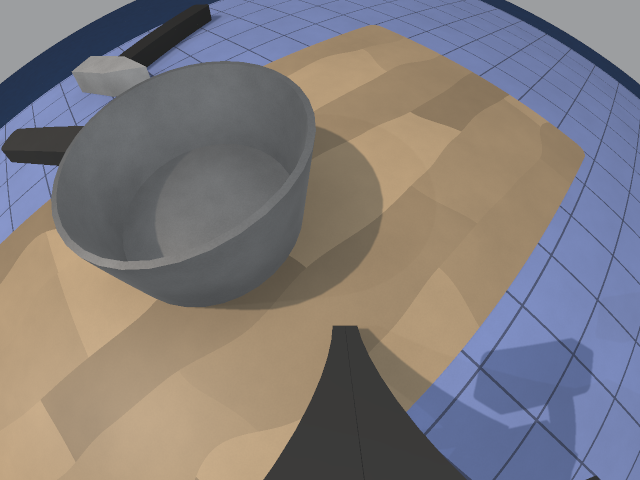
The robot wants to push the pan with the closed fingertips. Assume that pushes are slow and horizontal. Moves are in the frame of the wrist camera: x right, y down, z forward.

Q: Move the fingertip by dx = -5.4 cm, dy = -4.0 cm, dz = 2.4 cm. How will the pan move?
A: It slides along with almost no turn.

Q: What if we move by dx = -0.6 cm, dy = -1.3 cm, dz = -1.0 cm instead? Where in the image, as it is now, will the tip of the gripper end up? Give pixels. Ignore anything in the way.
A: [333, 314]

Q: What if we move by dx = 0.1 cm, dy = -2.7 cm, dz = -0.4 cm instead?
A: [347, 283]
